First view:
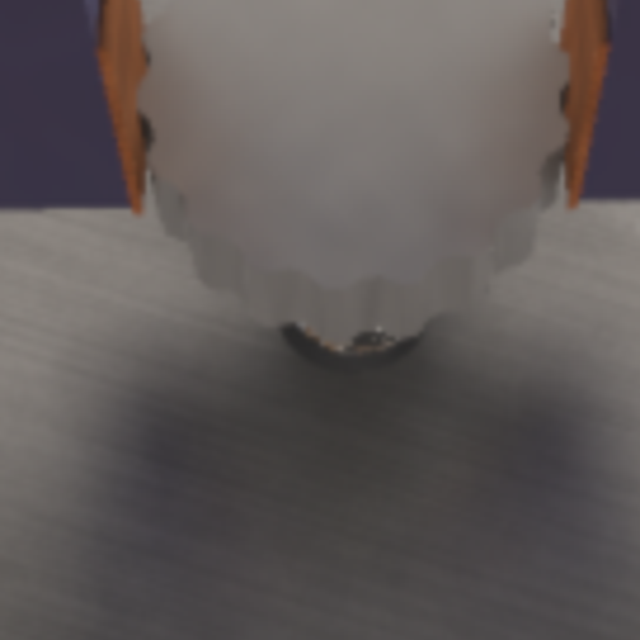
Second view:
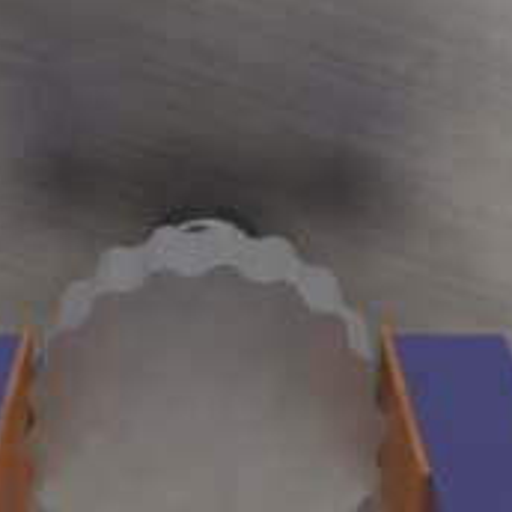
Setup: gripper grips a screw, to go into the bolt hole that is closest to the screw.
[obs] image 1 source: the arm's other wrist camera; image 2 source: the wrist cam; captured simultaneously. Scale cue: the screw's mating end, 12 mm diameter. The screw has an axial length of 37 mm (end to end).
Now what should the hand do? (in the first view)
It's lined up and straight, so guide it straight in.
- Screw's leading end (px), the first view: (356, 285)
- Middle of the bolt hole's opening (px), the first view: (353, 296)
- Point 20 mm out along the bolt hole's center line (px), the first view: (351, 198)
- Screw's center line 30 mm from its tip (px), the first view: (355, 127)
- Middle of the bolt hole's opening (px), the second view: (202, 263)
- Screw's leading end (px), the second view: (205, 272)
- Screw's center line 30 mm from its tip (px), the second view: (205, 398)
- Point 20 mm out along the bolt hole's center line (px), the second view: (202, 339)
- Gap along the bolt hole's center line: 3 mm
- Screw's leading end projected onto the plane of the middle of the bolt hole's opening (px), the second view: (205, 263)
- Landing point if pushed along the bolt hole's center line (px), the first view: (357, 296)
